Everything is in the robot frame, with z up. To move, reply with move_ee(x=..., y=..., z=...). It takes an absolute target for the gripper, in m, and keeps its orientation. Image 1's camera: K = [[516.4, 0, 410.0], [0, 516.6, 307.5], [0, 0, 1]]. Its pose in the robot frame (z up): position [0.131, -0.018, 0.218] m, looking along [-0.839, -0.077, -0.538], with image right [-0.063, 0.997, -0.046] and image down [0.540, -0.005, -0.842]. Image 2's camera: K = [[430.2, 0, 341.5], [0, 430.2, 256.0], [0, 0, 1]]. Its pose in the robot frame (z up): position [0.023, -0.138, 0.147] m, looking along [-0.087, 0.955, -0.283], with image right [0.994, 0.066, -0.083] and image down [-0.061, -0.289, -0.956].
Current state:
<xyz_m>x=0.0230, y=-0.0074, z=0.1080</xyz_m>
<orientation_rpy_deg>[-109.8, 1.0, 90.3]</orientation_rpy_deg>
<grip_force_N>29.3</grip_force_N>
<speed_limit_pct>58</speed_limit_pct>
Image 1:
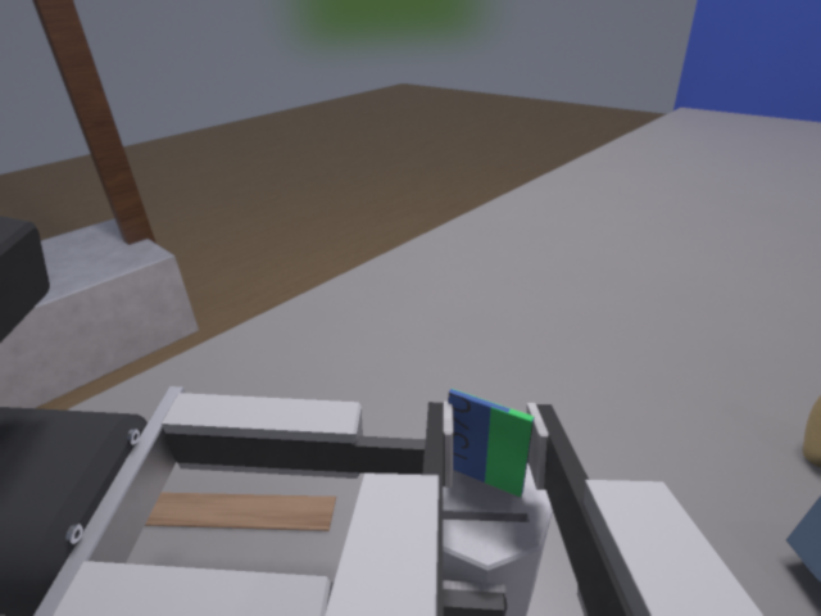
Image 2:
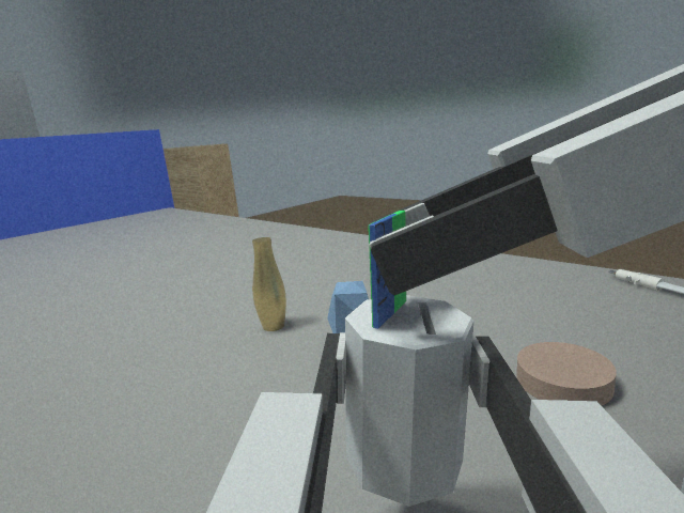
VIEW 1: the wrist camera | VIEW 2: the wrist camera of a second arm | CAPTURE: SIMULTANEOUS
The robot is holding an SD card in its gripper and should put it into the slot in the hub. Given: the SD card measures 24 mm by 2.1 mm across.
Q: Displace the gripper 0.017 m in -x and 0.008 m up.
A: move_ee(x=0.0060, y=-0.0074, z=0.1160)
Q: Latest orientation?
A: [-109.8, 1.0, 90.3]
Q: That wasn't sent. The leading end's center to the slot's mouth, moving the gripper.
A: move_ee(x=0.0344, y=-0.0078, z=0.1066)
